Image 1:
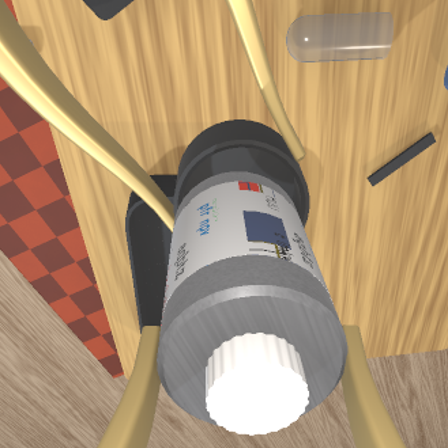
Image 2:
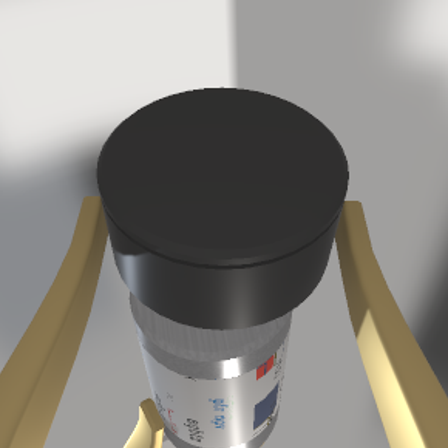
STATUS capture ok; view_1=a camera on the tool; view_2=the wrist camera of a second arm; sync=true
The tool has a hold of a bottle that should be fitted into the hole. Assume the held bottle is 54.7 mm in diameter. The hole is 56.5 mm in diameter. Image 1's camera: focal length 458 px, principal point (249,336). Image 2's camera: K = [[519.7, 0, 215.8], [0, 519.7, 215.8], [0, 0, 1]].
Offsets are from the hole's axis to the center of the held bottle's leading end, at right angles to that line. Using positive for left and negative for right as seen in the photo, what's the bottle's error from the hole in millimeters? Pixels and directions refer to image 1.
+3 mm

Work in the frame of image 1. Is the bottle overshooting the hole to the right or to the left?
left

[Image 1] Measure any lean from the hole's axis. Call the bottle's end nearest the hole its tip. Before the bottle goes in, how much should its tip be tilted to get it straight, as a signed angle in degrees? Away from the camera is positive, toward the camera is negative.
-2°

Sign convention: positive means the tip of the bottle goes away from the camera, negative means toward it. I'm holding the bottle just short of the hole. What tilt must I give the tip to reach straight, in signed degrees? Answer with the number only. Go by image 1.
-2
